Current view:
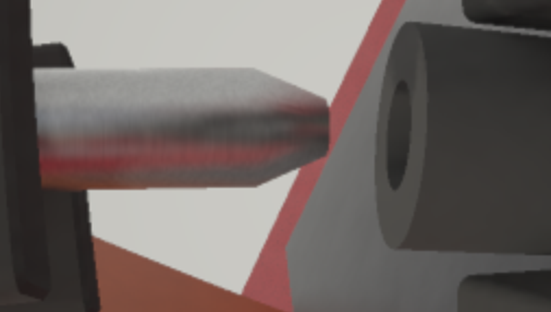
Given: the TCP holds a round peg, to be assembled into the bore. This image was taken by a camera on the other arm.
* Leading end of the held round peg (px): [324, 127]
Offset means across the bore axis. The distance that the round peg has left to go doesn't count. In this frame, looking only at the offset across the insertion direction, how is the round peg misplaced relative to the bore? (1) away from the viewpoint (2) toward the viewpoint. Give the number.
2
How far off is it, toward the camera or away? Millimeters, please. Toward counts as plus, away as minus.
+5.1 mm
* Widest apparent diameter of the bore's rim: 111 px
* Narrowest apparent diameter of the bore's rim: 24 px
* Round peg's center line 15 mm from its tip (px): [117, 129]
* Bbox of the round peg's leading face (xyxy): [318, 97, 330, 156]
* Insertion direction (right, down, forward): [0.97, 0.07, 0.21]
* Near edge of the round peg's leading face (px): [330, 127]
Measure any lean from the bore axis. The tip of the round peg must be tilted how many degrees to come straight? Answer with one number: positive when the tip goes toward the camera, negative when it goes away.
+4°
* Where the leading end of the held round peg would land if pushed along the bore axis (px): [412, 133]
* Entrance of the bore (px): [397, 135]
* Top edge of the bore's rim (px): [402, 79]
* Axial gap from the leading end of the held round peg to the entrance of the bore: 6.7 mm
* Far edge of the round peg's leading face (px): [318, 127]
